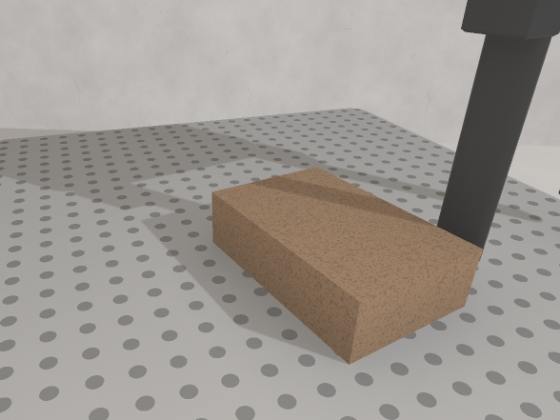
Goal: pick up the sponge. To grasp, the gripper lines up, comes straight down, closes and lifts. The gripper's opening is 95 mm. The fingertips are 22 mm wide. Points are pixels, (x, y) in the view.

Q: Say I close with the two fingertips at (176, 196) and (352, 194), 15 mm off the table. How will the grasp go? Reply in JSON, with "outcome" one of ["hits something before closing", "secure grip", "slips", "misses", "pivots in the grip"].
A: {"outcome": "slips"}
